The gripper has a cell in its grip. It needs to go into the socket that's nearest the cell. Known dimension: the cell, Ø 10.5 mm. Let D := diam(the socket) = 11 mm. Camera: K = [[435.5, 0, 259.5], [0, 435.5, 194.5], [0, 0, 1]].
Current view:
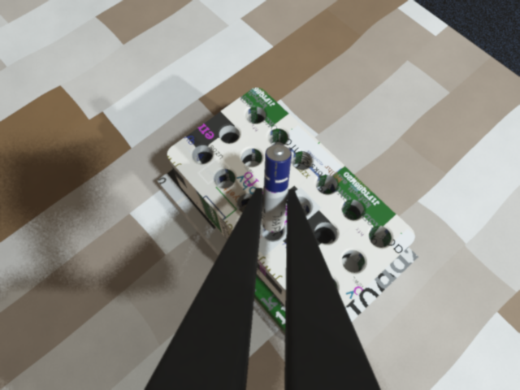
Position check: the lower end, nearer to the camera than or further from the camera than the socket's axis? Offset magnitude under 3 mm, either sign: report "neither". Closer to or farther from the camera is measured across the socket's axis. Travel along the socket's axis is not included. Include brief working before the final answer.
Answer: Lower end at (272, 223), socket at (272, 229)
Gap along the axis ≈ 8.2 mm
Pushed straight in, it lands at (272, 229)
Its miss has a component of 0.1 px further from the camera
Scale that way ≈ 1.98 px/mm
Offset = 0.1 / 1.98 = 0.1 mm
=> neither
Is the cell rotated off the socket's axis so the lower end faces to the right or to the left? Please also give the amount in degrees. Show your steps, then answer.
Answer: Lower end at (272, 223)
30 mm back along its center line: (276, 178)
If it were straight, that would be at (274, 199)
The difference has a component of 0.9 px to the right
At about 2.47 px/mm, that's 0.9 / 2.47 = 0.4 mm
Its top leans asin(0.4 / 30) = 1° that way, so its lower end points to the left
=> 1° left
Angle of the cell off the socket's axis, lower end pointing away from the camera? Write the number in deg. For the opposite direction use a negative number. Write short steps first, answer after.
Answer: Lower end at (272, 223)
30 mm back along its center line: (276, 178)
If it were straight, that would be at (274, 199)
The difference has a component of 22.8 px further from the camera
At about 2.26 px/mm, that's 22.8 / 2.26 = 10.1 mm
Its top leans asin(10.1 / 30) = 20° that way, so its lower end points nearer to the camera
=> -20
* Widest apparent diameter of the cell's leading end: 22 px
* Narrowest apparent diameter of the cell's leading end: 17 px
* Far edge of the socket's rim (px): (273, 218)
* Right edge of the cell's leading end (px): (283, 224)
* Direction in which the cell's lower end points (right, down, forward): [-0.03, 0.67, 0.74]
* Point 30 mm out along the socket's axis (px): (273, 206)
